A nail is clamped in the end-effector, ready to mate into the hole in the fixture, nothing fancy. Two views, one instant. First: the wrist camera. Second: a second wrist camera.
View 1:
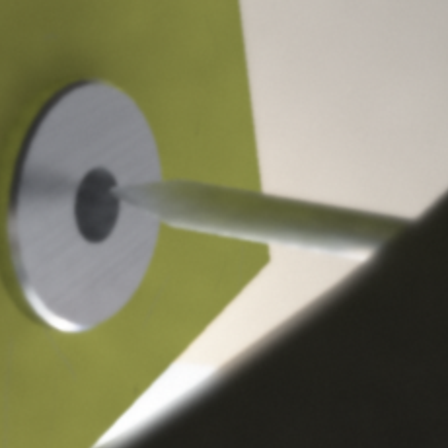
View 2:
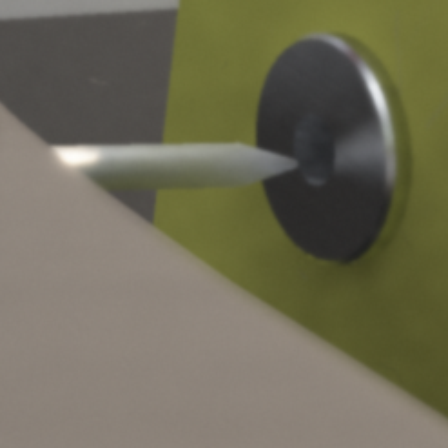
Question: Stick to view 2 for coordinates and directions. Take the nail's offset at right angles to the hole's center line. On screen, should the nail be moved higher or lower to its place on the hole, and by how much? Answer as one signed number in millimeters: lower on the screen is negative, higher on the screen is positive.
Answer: +1 mm

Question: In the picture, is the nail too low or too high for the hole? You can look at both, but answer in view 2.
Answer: It's too low in the picture.

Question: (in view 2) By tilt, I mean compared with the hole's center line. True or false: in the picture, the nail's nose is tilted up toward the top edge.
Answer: False

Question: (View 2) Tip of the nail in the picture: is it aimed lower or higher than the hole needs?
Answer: lower

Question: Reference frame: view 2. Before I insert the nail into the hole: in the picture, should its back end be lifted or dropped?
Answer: Dropped

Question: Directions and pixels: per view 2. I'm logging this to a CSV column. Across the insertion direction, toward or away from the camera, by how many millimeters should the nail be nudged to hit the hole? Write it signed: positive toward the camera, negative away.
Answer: 1

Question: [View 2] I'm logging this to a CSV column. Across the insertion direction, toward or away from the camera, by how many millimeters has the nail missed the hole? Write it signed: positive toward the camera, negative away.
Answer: -1

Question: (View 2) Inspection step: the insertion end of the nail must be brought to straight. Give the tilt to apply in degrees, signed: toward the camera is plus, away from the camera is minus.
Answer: 4°

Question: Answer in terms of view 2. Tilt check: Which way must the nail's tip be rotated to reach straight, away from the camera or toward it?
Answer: The tip must be rotated 4° toward the camera.
